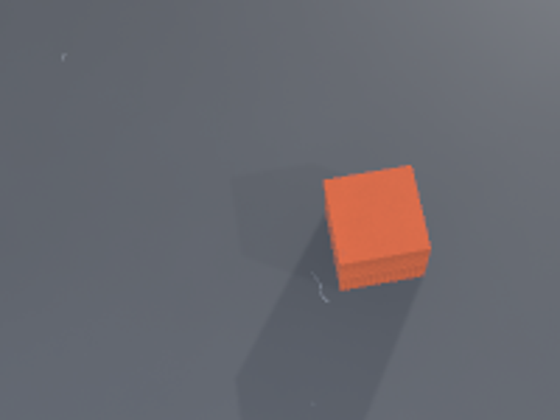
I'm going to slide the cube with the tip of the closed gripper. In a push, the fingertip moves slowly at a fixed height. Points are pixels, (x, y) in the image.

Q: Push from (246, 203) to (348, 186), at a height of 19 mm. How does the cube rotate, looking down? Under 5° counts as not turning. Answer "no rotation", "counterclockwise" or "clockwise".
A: clockwise
